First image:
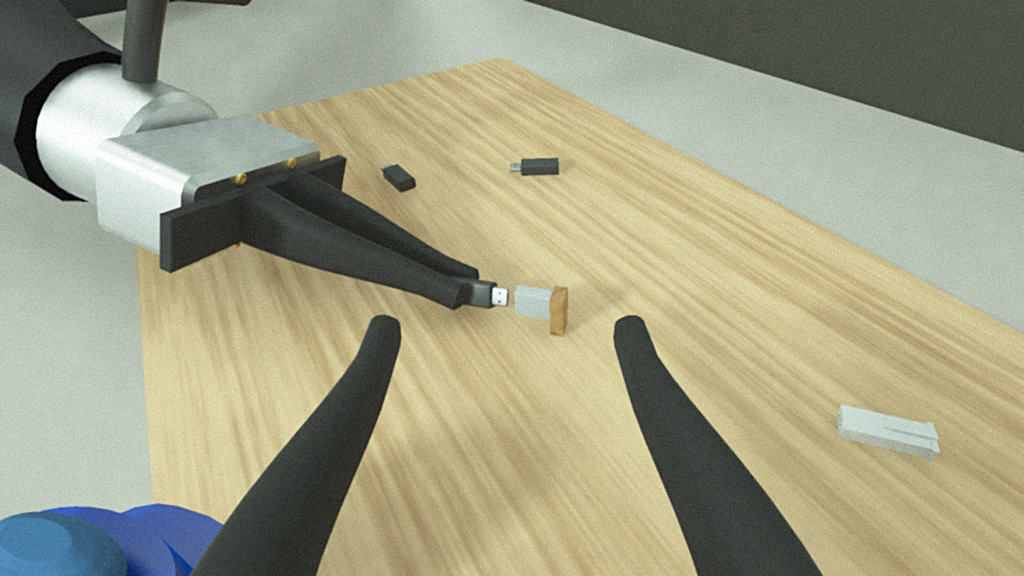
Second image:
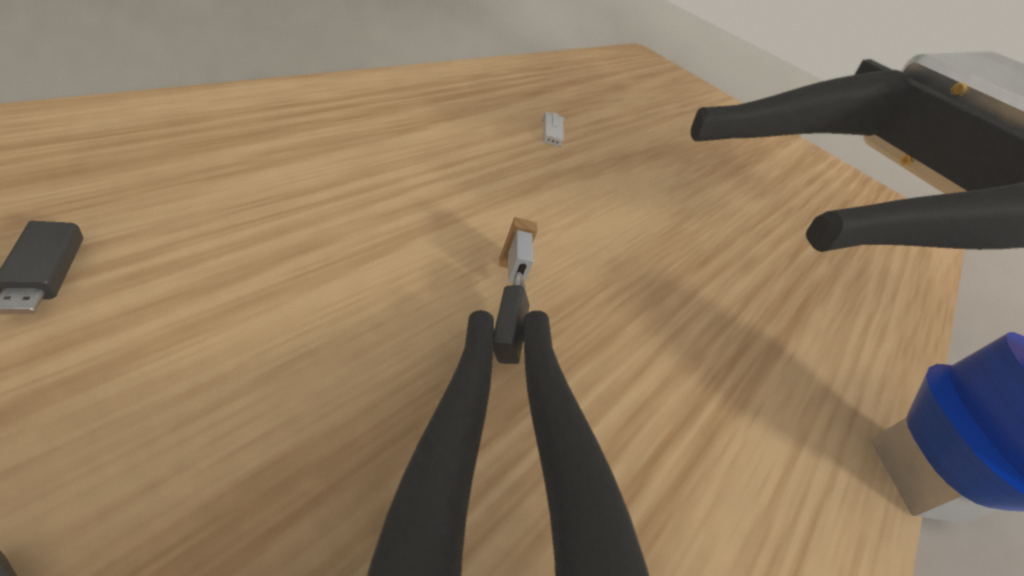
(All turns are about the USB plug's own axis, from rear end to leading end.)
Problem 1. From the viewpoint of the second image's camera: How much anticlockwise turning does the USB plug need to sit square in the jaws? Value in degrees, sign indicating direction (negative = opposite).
-13.1

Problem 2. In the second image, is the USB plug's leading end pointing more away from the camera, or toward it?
Away

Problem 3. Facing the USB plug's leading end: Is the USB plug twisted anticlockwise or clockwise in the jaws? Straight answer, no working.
Clockwise
